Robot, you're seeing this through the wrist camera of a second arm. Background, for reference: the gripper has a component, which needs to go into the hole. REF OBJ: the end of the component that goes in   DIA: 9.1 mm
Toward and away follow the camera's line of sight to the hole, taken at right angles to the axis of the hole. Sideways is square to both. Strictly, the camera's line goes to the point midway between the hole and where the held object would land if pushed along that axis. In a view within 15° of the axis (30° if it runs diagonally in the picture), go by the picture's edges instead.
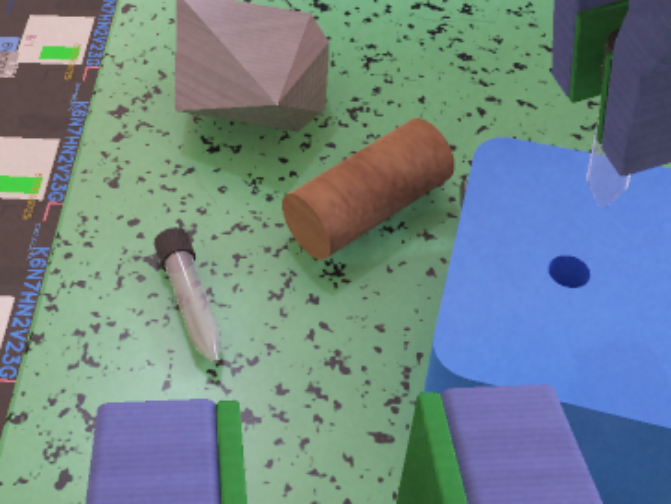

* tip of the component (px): [602, 204]
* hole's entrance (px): [569, 271]
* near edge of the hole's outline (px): [564, 286]
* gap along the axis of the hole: 30.1 mm
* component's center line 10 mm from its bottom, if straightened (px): [612, 175]
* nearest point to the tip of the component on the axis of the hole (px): [594, 192]
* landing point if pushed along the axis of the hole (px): [576, 283]

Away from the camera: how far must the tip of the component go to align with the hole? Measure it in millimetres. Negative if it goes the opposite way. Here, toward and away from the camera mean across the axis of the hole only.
3.1
